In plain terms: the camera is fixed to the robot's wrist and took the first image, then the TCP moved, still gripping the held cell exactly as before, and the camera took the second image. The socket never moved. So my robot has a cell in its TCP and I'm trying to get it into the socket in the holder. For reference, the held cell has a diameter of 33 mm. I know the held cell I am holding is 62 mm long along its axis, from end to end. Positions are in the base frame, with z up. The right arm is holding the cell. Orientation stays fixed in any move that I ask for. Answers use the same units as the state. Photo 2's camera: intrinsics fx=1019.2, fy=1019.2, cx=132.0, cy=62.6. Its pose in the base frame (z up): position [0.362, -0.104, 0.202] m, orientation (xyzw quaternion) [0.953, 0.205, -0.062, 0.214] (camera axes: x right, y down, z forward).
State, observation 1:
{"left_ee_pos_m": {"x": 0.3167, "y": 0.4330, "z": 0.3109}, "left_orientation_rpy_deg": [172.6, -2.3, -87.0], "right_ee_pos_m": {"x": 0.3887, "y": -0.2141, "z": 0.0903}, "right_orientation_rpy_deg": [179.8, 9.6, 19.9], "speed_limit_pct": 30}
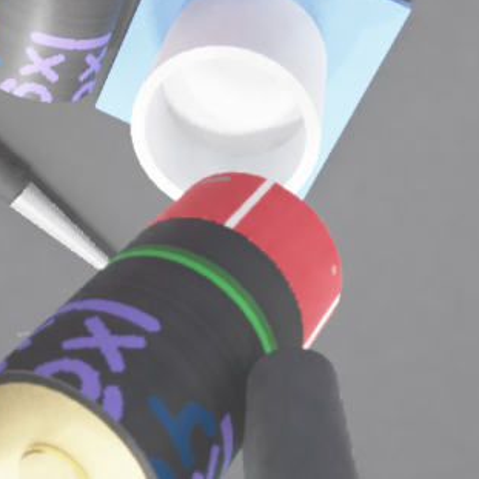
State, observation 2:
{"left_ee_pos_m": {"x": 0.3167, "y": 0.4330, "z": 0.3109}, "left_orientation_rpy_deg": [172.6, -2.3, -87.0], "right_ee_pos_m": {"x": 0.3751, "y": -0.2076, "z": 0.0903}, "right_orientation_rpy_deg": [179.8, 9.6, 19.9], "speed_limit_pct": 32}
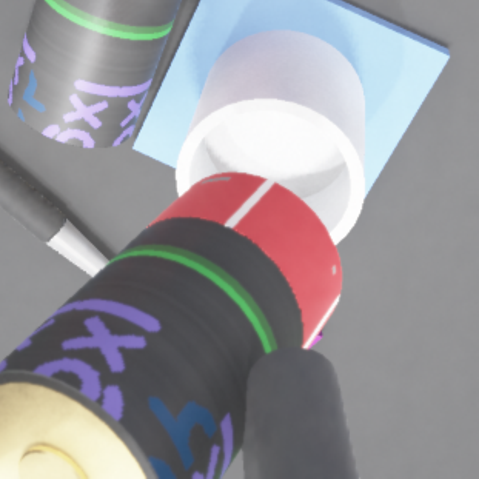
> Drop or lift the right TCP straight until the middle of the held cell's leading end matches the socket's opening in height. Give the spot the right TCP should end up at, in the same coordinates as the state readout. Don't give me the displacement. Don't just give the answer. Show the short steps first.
Now at {"x": 0.3751, "y": -0.2076, "z": 0.0903}
Move by {"x": 0.0000, "y": 0.0000, "z": -0.0410}
x: 0.3751 + 0.0000 = 0.3751
y: -0.2076 + 0.0000 = -0.2076
z: 0.0903 - 0.0410 = 0.0493
=> {"x": 0.3751, "y": -0.2076, "z": 0.0493}
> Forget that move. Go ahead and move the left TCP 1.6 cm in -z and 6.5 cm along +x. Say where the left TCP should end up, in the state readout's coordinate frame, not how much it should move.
{"x": 0.3817, "y": 0.4330, "z": 0.2949}
